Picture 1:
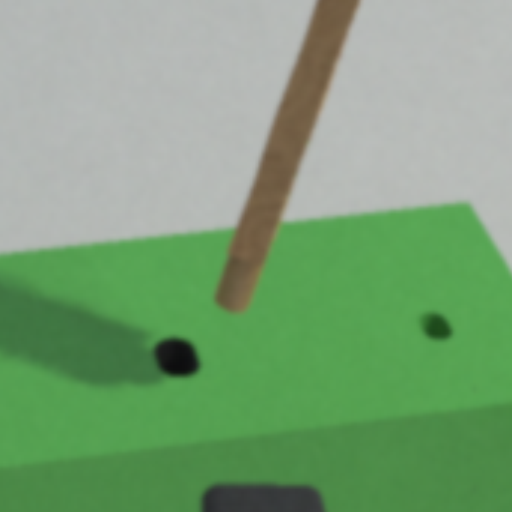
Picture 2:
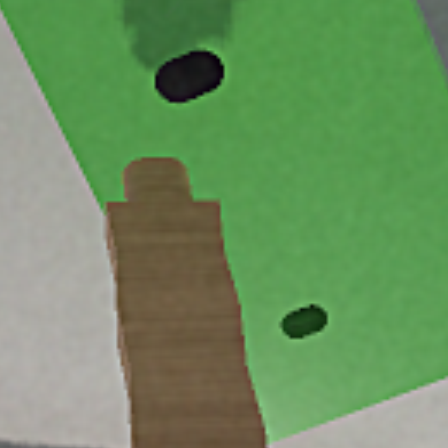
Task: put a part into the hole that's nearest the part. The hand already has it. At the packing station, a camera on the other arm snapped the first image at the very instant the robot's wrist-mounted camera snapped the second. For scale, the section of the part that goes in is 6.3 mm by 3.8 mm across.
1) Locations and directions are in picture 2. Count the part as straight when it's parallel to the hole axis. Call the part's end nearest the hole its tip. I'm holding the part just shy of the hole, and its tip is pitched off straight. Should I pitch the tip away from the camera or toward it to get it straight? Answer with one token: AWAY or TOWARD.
AWAY

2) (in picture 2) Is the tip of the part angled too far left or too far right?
Too far left

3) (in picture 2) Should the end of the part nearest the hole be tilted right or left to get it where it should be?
right

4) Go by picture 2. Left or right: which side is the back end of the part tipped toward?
Right

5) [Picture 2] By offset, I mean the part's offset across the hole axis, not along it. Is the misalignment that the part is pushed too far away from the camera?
Yes

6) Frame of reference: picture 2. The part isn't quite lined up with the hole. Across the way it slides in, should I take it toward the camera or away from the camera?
toward

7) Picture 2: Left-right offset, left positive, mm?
2 mm

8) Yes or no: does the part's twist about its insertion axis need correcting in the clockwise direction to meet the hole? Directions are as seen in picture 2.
No

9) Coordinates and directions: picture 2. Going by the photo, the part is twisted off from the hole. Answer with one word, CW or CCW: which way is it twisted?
CW

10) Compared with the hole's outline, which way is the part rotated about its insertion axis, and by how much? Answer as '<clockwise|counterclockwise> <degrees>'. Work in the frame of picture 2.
clockwise 26.2
